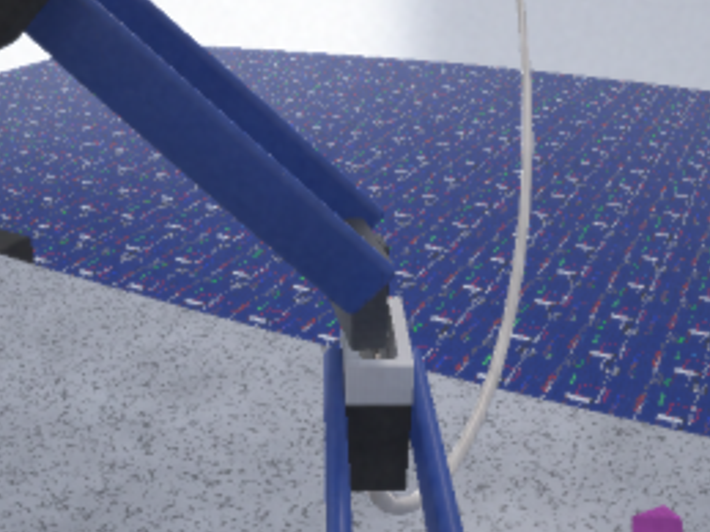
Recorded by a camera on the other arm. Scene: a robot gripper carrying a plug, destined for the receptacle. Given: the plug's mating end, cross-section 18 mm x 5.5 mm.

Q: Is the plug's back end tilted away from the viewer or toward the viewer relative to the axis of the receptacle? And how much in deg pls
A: Away, 1 deg
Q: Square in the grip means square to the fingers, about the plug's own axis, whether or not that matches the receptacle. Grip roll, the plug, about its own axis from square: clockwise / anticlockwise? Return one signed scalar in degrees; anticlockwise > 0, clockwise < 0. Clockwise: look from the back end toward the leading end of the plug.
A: 10
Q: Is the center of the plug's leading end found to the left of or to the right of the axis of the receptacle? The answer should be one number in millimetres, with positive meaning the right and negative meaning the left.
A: -3.0
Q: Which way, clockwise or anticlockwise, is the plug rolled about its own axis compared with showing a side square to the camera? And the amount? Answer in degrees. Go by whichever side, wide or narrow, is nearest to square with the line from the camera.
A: Anticlockwise, 13 deg
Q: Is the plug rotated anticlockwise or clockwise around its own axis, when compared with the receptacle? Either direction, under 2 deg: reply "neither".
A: Anticlockwise
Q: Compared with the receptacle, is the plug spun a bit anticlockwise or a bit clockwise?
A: anticlockwise
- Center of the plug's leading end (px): (356, 323)
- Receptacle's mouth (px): (375, 329)
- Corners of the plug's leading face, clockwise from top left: (328, 300), (361, 298), (387, 349), (351, 352)
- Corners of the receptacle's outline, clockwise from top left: (354, 303), (389, 303), (398, 358), (359, 358)
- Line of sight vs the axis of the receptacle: 62 deg
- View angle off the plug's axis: 63 deg
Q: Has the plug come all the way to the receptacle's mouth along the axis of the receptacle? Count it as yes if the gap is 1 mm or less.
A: Yes
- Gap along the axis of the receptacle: 0.3 mm
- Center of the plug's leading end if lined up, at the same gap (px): (375, 327)
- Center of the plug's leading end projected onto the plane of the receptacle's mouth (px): (356, 325)
